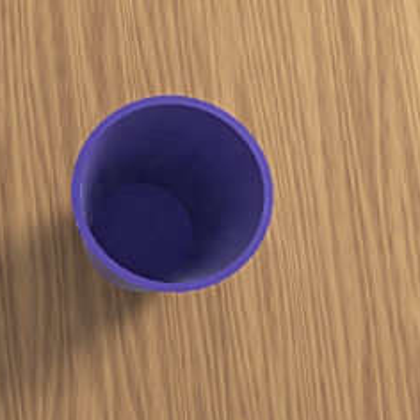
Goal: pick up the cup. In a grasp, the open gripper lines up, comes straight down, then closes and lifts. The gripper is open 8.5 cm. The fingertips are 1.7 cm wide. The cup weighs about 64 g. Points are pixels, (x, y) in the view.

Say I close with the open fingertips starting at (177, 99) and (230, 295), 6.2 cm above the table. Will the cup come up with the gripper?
Yes
